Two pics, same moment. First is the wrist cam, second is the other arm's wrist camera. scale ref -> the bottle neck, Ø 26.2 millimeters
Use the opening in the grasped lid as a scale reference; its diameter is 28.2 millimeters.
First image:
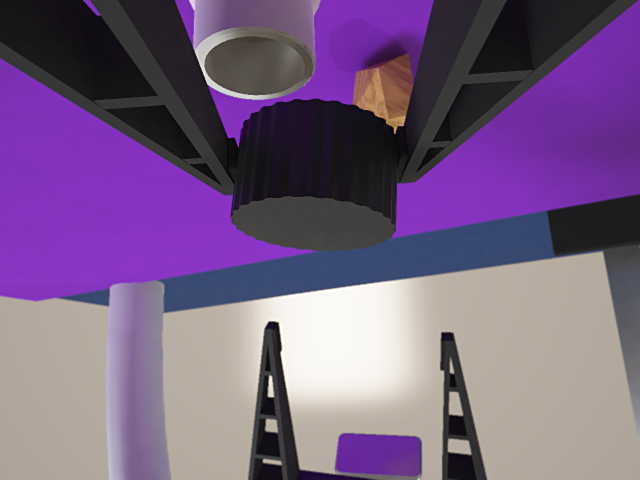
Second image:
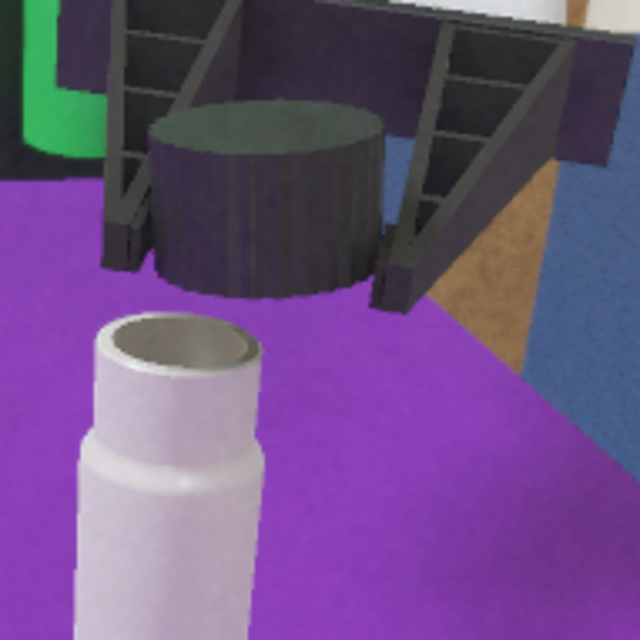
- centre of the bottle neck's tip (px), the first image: (255, 68)
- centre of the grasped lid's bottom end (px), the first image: (319, 141)
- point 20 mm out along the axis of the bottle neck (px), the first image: (255, 153)
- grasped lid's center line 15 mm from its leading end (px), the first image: (314, 206)
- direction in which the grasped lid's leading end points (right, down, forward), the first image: [0.07, -0.95, 0.30]
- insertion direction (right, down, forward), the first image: [-0.04, -0.96, 0.28]
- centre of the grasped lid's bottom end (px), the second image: (267, 264)
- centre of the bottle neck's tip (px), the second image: (179, 341)
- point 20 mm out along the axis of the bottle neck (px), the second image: (188, 213)
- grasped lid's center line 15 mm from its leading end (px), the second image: (266, 159)
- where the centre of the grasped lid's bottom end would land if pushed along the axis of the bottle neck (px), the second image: (258, 363)
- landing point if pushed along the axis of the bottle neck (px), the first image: (316, 78)

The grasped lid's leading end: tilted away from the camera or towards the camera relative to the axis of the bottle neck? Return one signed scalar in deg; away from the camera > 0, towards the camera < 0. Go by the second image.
-2

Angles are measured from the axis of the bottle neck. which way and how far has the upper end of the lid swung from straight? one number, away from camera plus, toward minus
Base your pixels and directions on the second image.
+2°

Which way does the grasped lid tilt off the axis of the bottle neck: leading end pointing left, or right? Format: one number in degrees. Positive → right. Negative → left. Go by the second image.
6

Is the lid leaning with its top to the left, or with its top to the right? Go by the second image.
Top to the left

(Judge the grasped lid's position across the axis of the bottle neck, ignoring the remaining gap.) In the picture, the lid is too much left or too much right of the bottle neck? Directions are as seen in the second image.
Too much right

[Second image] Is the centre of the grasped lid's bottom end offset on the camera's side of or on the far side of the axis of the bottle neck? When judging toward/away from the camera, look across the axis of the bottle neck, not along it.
camera's side

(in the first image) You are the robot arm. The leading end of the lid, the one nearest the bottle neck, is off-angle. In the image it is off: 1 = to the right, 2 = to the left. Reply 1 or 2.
1

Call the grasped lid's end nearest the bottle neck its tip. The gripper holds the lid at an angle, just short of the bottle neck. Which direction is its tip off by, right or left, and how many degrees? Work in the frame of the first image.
Right, 6 degrees
